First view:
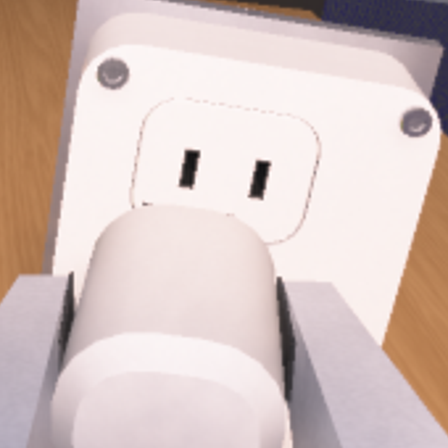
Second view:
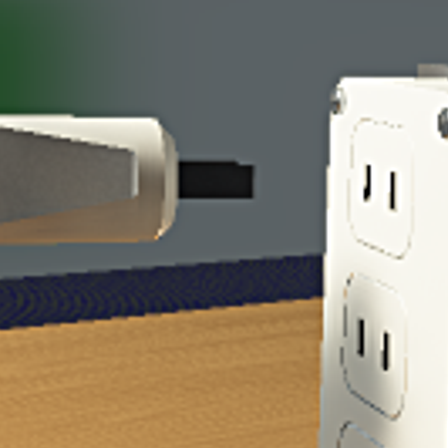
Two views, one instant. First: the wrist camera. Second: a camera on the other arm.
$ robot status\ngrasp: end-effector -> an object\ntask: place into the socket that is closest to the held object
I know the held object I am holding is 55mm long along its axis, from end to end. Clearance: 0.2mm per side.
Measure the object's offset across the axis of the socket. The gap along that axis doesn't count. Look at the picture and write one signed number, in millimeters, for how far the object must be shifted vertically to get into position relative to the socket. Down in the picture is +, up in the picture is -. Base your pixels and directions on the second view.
+1.9 mm
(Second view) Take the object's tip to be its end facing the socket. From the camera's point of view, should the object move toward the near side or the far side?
Toward the near side.
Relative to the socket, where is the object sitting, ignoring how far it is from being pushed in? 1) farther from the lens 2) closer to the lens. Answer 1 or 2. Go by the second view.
1
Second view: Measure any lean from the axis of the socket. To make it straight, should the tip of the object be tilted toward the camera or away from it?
The tip should be tilted 4° away from the camera.
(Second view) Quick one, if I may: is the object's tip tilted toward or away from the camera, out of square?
Toward
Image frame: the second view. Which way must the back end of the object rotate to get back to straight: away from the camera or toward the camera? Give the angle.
Toward the camera, 4°
